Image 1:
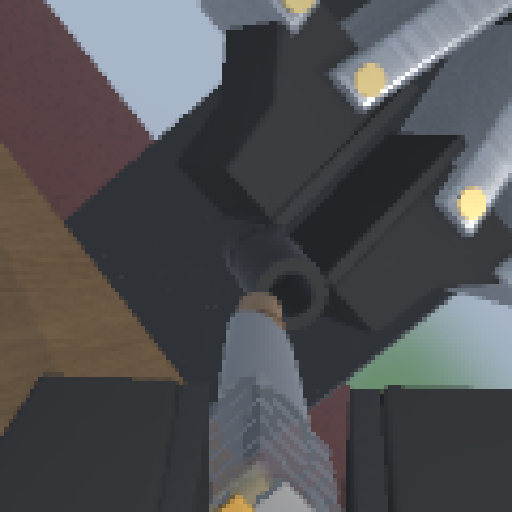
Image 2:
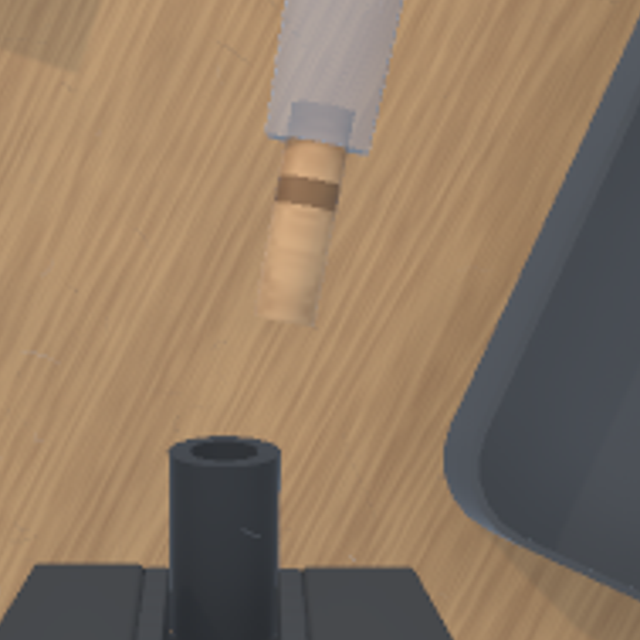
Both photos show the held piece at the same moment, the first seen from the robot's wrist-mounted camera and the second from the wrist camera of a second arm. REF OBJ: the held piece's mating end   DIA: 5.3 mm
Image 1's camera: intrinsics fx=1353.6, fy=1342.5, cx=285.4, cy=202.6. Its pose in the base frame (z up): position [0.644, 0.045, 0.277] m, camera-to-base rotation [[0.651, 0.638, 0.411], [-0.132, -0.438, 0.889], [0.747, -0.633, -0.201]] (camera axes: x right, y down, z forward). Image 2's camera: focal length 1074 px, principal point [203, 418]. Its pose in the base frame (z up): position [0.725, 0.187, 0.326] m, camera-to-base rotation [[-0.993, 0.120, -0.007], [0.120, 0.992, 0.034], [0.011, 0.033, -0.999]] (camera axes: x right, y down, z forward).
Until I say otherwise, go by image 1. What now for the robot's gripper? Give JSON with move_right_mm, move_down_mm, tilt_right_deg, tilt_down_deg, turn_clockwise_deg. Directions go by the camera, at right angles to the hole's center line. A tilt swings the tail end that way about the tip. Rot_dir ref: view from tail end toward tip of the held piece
{"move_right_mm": 6.2, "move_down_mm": 1.3, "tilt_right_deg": 10, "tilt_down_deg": 4, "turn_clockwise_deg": 0}
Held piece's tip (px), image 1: [259, 312]
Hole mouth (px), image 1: [291, 294]
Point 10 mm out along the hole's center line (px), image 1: [309, 317]
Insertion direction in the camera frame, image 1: [-0.21, -0.22, 0.95]
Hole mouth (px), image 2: [224, 450]
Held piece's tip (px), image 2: [283, 320]
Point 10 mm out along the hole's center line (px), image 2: [225, 333]
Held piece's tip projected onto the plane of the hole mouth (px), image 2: [281, 438]
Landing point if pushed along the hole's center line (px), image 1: [243, 288]
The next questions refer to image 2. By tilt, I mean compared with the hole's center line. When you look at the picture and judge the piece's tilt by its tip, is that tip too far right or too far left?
The tip is too far left.
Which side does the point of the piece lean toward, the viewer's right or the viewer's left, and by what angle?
The viewer's left, 10°
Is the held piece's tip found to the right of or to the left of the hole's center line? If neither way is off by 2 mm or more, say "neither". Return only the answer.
Right
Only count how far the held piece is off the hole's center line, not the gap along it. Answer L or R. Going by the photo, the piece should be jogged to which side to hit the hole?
L
